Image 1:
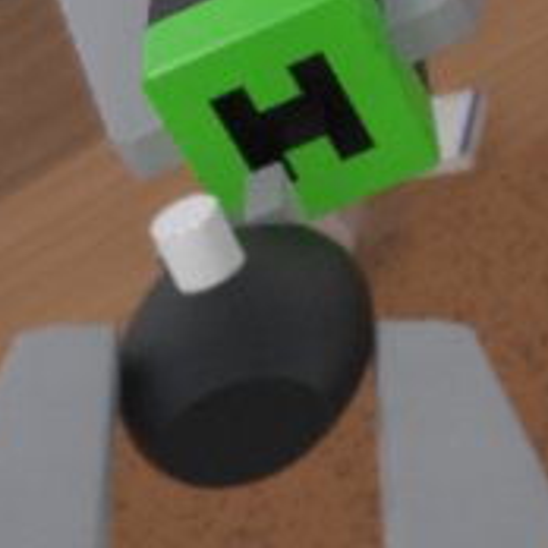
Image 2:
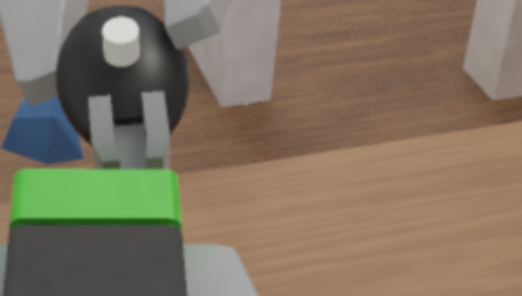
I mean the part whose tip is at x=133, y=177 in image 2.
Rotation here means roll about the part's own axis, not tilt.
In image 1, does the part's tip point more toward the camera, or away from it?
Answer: away
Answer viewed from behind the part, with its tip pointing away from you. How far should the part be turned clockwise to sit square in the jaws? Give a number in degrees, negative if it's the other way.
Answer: 24
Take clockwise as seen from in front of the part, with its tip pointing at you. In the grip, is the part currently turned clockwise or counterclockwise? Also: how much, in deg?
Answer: 24 degrees clockwise
